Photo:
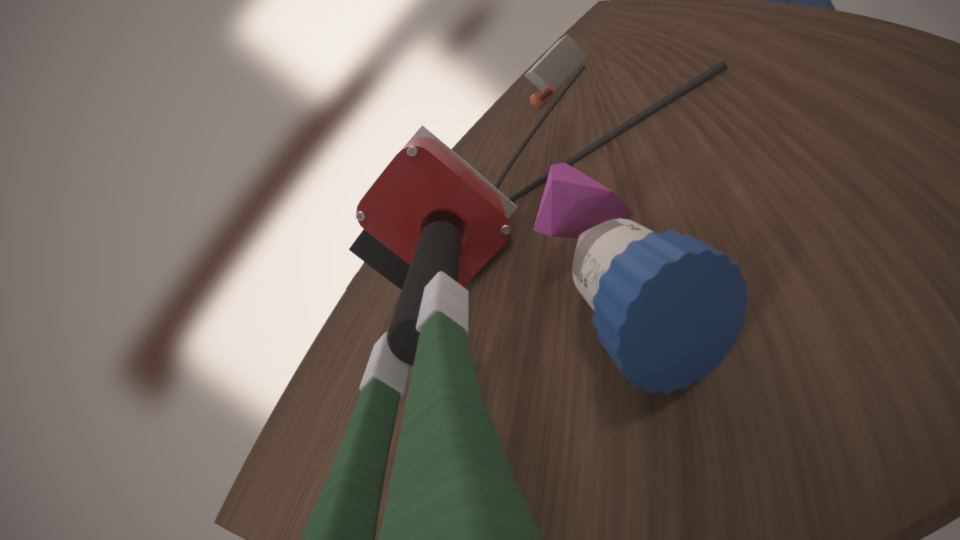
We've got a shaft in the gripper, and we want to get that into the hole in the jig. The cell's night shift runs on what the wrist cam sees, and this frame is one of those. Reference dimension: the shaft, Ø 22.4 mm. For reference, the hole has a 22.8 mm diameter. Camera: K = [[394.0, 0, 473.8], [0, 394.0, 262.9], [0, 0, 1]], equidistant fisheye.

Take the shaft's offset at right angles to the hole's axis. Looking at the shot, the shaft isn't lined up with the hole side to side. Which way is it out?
Left

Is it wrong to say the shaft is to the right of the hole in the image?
Yes

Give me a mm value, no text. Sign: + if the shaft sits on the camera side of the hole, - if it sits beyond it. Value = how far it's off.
-4

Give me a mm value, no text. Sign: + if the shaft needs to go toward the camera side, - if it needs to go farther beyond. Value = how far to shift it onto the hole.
4

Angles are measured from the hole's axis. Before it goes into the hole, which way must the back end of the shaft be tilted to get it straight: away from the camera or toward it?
The back end must be tilted 2° toward the camera.

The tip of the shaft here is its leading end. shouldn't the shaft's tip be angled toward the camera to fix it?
no

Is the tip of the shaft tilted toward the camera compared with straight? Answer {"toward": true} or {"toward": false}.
{"toward": true}
